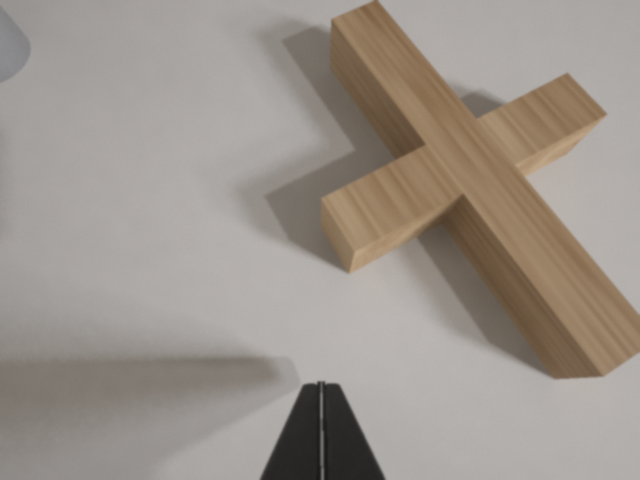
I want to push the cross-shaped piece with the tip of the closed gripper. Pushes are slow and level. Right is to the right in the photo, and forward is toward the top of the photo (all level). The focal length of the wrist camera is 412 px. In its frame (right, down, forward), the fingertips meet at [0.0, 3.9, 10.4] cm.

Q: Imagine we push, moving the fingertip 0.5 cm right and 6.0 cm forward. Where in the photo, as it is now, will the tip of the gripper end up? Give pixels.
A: [336, 182]

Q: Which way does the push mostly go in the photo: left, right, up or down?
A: up

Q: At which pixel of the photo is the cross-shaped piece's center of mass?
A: [458, 173]

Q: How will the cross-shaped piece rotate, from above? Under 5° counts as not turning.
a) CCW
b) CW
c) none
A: b
